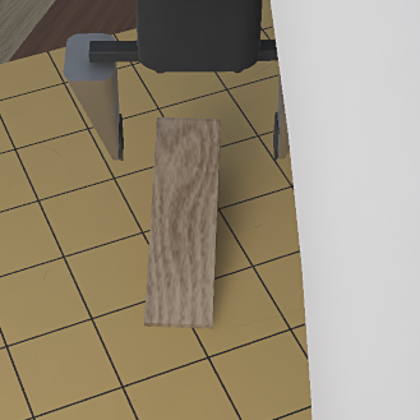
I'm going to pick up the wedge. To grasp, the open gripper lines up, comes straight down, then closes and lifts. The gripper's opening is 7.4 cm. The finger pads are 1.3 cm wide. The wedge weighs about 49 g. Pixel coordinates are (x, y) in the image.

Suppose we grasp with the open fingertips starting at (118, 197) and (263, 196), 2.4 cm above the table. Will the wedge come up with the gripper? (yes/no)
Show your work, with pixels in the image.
Way in: clear.
The fingers overlap it by 0.8 cm from their tips.
Width at the pads: 3.3 cm
Once gripped, the pads press on it head-on.
Weight: about 49 g
Center of mass: (185, 207), 0.1 cm horizontally from the middle of where it's gripped
The pads can hold that.
Answer: yes
